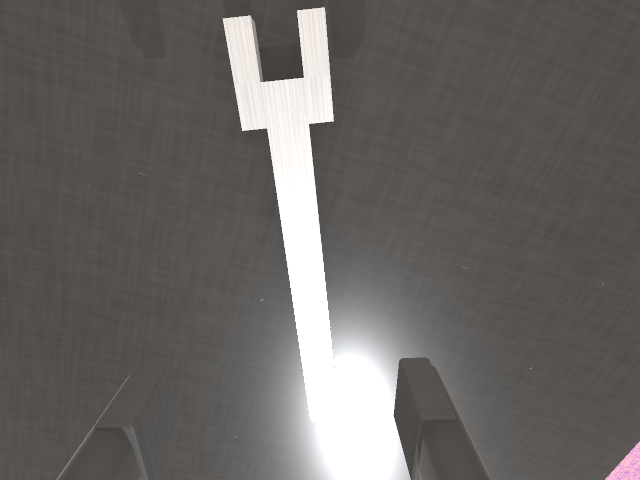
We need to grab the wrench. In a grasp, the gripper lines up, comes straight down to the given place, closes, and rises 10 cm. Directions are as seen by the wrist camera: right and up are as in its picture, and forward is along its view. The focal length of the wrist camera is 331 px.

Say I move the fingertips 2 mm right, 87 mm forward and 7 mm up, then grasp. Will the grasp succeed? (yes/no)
yes

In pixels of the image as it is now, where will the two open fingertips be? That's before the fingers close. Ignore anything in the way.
(245, 311) and (365, 309)

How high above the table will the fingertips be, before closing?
5 mm

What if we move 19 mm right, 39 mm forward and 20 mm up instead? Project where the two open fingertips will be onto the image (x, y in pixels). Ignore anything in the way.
(259, 304) and (419, 302)

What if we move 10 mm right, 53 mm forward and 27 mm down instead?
(246, 398) and (392, 394)
